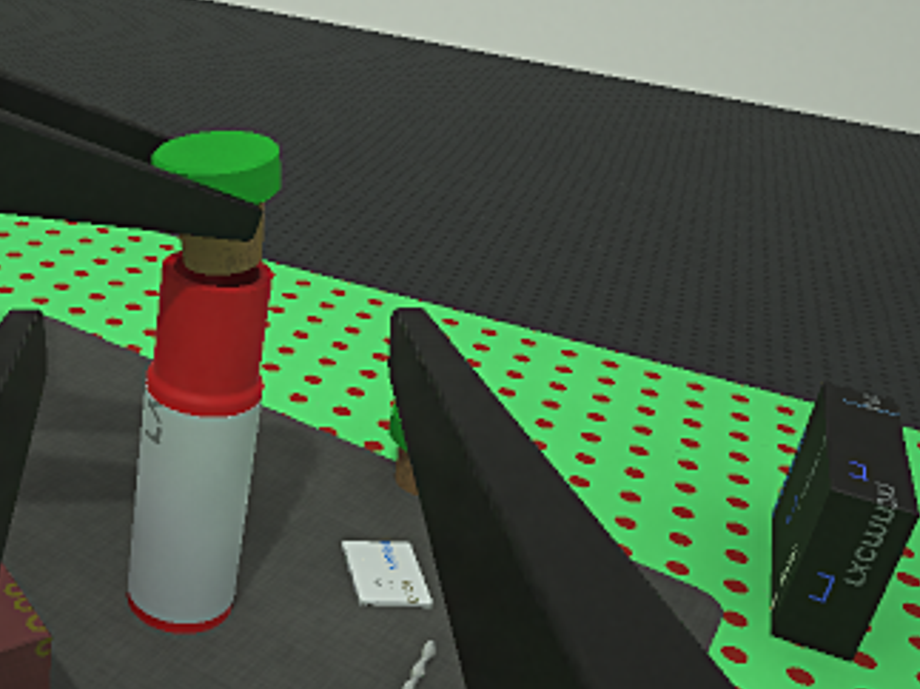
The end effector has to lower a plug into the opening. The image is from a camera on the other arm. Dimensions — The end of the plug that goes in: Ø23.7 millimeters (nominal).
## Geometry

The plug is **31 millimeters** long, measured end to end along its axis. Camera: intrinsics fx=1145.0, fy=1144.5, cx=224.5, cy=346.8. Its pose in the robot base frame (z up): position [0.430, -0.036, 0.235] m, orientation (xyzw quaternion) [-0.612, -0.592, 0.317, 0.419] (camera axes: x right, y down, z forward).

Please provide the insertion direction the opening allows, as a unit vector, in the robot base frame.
[0.00, 0.00, -1.00]

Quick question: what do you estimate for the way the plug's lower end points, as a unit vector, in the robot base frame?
[0.00, 0.17, -0.98]

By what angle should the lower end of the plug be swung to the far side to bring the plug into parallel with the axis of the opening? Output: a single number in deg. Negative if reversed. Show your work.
If it were straight, the plug would be seen about 68° from end-on
It's seen about 67° from end-on
Its top leans 68 - 67 = 1° to the near side, so its lower end points to the far side
Answer: -1

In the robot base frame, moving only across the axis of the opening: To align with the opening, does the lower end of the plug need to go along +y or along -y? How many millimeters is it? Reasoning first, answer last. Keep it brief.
Move right ≈ -1.1 mm, along [0.14, 0.99, 0.00]
Move to the far side ≈ 1.3 mm, along [-0.99, 0.14, 0.00]
y: -1.1 × 0.99 + 1.3 × 0.14 = -0.9 mm
Answer: -y, 0.9 mm

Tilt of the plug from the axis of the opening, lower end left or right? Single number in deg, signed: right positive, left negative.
10

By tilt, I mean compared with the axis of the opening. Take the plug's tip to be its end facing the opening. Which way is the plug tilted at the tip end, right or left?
Right

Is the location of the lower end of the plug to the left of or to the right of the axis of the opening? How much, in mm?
right, 1.1 mm
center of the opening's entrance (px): (217, 269)
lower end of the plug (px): (223, 258)
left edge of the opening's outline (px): (174, 264)
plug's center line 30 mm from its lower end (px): (215, 151)
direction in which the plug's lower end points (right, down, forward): [0.07, 0.88, 0.47]
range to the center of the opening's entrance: 31.3 cm
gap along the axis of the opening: 3.8 mm
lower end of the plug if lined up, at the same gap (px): (219, 256)
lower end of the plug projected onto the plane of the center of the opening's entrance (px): (221, 271)
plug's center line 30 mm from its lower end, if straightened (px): (235, 151)
